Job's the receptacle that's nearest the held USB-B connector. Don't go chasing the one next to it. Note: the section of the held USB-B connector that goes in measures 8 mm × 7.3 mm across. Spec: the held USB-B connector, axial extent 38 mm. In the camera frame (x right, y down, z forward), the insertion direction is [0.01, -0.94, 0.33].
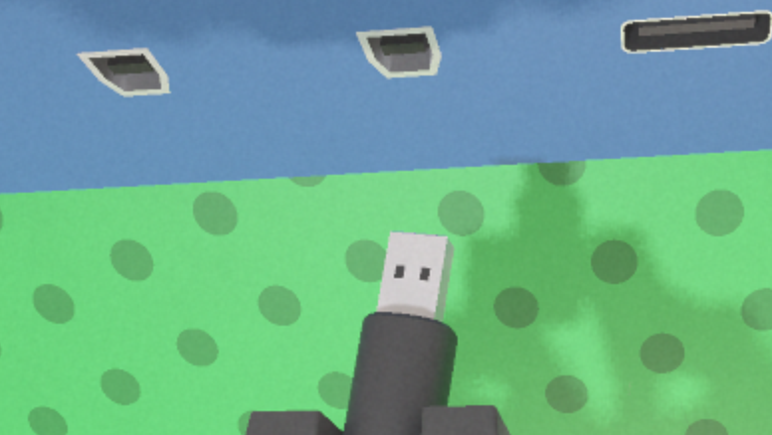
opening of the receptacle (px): (402, 53)
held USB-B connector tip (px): (425, 241)
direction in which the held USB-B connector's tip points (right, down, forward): [0.14, -0.98, 0.17]
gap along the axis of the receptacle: 30.3 mm
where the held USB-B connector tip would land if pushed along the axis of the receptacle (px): (436, 61)
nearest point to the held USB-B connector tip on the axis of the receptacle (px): (389, 235)
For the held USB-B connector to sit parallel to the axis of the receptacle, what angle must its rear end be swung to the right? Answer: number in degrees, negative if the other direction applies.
6
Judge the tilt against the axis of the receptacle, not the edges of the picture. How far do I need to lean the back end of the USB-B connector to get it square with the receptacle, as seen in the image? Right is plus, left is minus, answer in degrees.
6°
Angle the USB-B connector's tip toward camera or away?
away
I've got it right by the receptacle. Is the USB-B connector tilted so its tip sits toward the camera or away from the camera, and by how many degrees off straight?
Tip toward the camera, 11°
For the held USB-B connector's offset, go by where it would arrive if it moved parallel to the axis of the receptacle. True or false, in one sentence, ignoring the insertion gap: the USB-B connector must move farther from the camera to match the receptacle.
False, it must not move farther from the camera.
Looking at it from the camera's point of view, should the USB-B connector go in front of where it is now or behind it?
front
